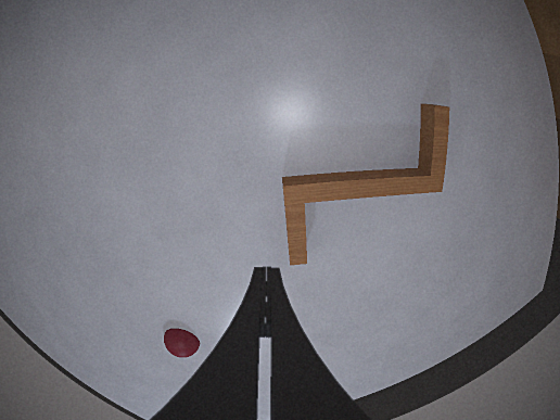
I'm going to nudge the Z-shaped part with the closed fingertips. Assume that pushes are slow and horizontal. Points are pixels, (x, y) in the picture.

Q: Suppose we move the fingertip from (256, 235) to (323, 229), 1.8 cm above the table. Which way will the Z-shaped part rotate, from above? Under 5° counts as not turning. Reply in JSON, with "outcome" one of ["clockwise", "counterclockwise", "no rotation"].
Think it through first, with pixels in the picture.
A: In the picture, it goes mostly right.
The center of mass is at (367, 183). Projected to the push's height, it's at (370, 186).
The push's line passes below the center of mass.
Pushing right, below the center of mass, turns it counterclockwise.
Answer: {"outcome": "counterclockwise"}
